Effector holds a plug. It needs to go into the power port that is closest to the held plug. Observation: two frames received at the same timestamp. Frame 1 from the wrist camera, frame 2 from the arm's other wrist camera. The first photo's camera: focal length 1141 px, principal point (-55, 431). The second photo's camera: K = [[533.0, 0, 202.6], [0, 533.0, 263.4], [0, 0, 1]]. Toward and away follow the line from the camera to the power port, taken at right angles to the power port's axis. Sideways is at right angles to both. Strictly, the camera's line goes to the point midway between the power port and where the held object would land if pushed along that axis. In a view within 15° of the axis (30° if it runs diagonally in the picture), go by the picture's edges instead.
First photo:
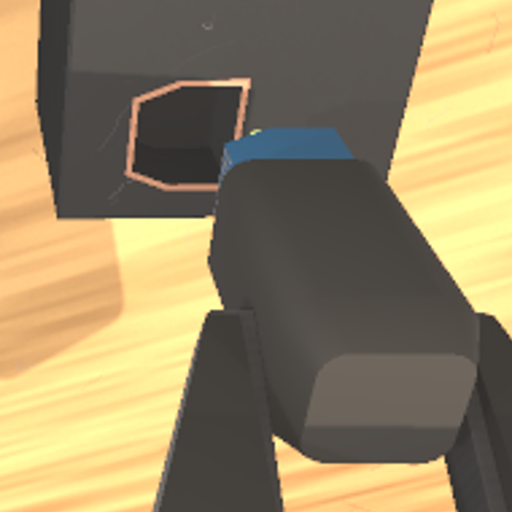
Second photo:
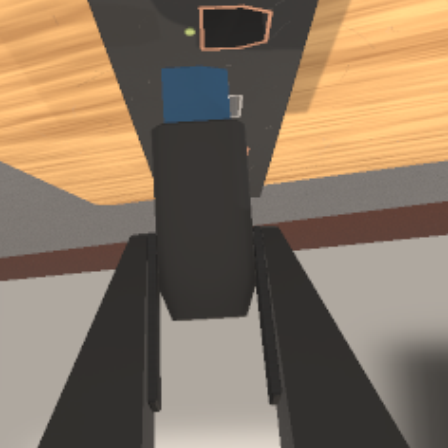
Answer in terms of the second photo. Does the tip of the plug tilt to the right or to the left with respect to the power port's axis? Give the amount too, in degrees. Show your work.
Tip at (195, 81)
30 mm back along its center line: (204, 228)
If it were straight, that would be at (199, 227)
The difference has a component of 4.1 px to the right
At about 5.18 px/mm, that's 4.1 / 5.18 = 0.8 mm
Its tail end leans asin(0.8 / 30) = 2° that way, so its tip points to the left
=> 2° left
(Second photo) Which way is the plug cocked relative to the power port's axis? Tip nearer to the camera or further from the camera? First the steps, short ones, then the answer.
If it were straight, the plug would be seen about 62° from end-on
It's seen about 64° from end-on
Its tail end leans 64 - 62 = 2° further from the camera, so its tip points nearer to the camera
=> nearer
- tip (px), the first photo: (270, 179)
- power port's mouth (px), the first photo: (184, 137)
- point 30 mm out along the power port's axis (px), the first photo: (234, 257)
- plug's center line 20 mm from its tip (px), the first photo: (310, 259)
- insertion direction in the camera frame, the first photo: [-0.02, -0.63, 0.77]
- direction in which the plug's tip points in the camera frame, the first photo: [0.01, -0.60, 0.80]
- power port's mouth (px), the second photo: (234, 28)
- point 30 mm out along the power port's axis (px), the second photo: (241, 169)
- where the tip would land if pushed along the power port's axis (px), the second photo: (193, 29)
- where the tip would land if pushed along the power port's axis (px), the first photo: (250, 138)
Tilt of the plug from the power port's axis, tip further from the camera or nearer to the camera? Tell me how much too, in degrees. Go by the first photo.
3° further
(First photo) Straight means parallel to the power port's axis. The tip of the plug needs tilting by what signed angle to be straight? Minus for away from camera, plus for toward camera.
+3°
